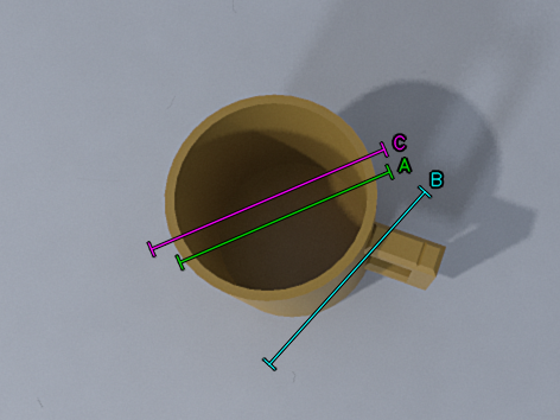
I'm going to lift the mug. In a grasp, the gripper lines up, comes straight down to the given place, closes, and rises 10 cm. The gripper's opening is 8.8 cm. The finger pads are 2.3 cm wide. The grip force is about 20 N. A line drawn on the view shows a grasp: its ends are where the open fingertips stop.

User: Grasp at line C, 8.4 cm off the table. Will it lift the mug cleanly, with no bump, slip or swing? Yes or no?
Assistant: No
